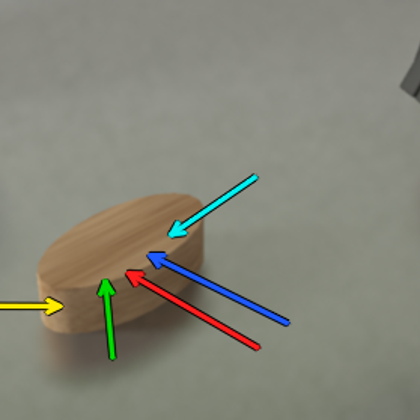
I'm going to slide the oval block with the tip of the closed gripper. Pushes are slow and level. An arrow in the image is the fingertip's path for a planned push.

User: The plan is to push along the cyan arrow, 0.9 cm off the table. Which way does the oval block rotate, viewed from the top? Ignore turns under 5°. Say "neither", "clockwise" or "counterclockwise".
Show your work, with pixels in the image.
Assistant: The push goes from (255, 177) to (171, 234).
In the image, it goes mostly left.
The center of mass is at (123, 262). Projected to the push's height, it's at (123, 268).
The push's line passes through the center of mass.
Pushing left, through the center of mass, slides it with almost no turn.
Answer: neither
